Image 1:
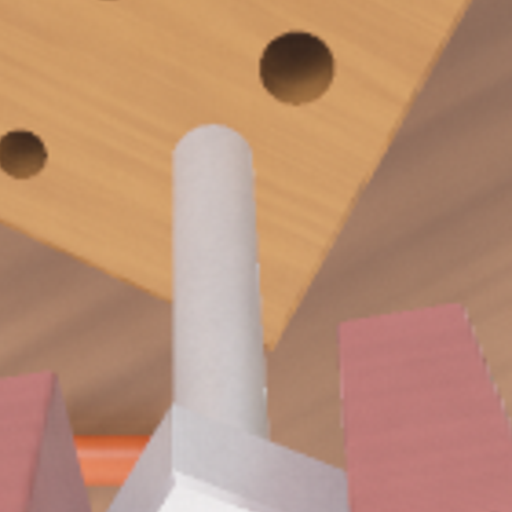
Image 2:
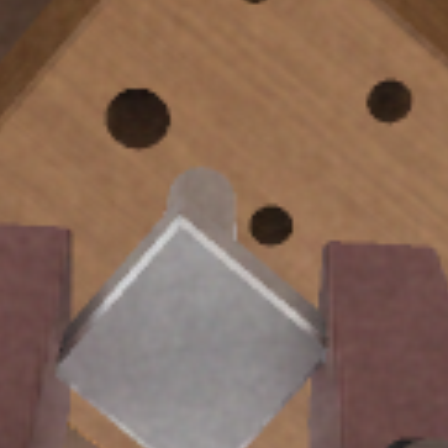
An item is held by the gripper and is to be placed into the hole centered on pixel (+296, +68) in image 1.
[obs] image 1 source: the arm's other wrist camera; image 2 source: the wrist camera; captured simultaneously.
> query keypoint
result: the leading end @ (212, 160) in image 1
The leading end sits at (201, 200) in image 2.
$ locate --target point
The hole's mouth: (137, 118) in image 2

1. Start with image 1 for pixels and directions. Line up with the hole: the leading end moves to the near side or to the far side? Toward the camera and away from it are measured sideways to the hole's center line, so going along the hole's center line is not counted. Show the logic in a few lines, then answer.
Image 1: leading end at (212, 160), hole at (296, 68)
Image 2: leading end at (201, 200), hole at (137, 118)
Let g be the gap along the axis, d the offset away from image 1's camera, and s the offset to the right in image 1
s ≈ -7.4 mm
In image 1 it looks 7.4 mm out along the axis: 0.28 g + 0.96 d + 0.06 s = 7.4
In image 2 it looks 7.1 mm out along the axis: 0.35 g - 0.93 d - 0.09 s = 7.1
Solving: g = 22.6 mm, d = 1.6 mm
Answer: near side
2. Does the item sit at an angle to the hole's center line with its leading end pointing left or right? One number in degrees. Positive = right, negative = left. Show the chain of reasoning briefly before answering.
Leading end at (212, 160)
30 mm back along its center line: (218, 364)
If it were straight, that would be at (202, 296)
The difference has a component of 17.3 px right
At about 13.6 px/mm, that's 17.3 / 13.6 = 1.3 mm
Its tail end leans asin(1.3 / 30) = 2° that way, so its leading end points left
Answer: -2
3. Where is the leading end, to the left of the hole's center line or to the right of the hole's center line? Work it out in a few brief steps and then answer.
Leading end at (212, 160), hole at (296, 68)
Gap along the axis ≈ 22.3 mm
Pushed straight in, it lands at (218, 83)
Its miss has a component of 77.8 px left
Scale that way ≈ 10.55 px/mm
Offset = 77.8 / 10.55 = 7.4 mm
Answer: left
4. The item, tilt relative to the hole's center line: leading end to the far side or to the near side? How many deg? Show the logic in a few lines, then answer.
Leading end at (212, 160)
30 mm back along its center line: (218, 364)
If it were straight, that would be at (202, 296)
The difference has a component of 71.5 px to the far side
At about 12.49 px/mm, that's 71.5 / 12.49 = 5.7 mm
Its tail end leans asin(5.7 / 30) = 11° that way, so its leading end points to the near side
Answer: near side, 11°
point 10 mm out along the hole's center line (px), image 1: (298, 100)
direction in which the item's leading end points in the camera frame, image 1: [-0.02, -0.63, 0.78]
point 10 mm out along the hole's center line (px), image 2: (132, 152)
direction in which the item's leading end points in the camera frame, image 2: [0.01, -0.28, 0.96]
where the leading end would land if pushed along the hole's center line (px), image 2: (205, 122)
